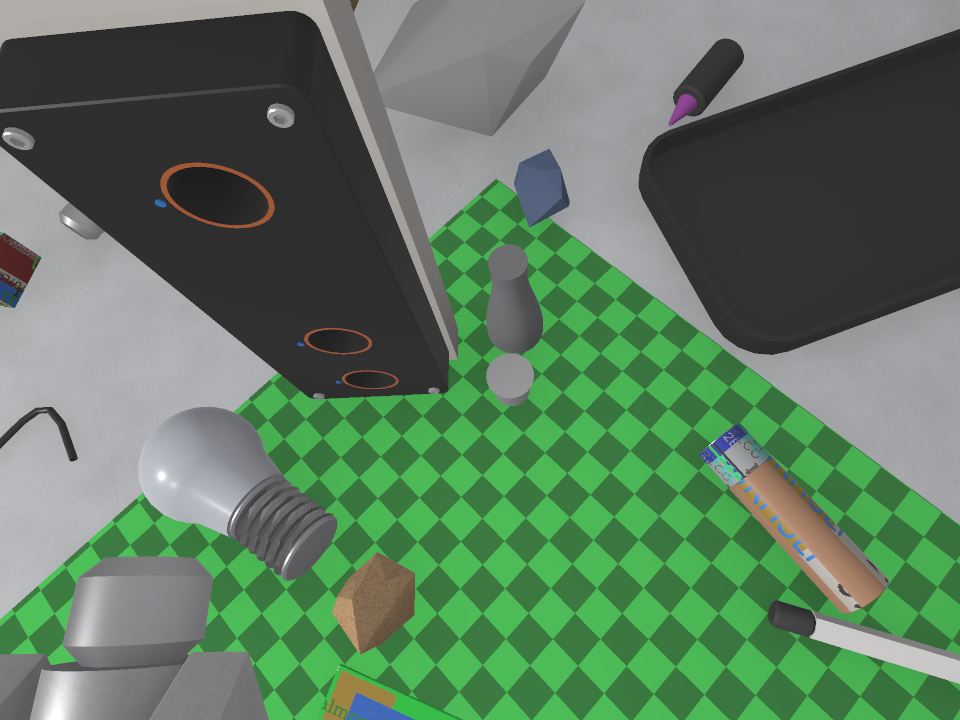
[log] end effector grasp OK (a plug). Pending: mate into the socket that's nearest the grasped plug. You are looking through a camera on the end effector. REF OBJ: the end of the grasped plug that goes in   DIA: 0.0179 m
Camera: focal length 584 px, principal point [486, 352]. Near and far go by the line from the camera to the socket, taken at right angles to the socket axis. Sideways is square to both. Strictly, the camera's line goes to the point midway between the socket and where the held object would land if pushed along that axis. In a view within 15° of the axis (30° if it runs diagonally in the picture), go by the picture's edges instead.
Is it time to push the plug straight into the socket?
Yes. It's lined up and straight, so push it straight in.
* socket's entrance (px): [219, 198]
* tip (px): [151, 558]
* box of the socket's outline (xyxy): [166, 166, 268, 225]
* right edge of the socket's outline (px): [268, 210]
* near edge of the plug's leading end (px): [152, 556]
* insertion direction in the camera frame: [-0.02, -0.93, 0.38]
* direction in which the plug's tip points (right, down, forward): [-0.02, -0.92, 0.38]
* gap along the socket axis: 66.9 mm
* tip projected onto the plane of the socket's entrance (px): [218, 197]
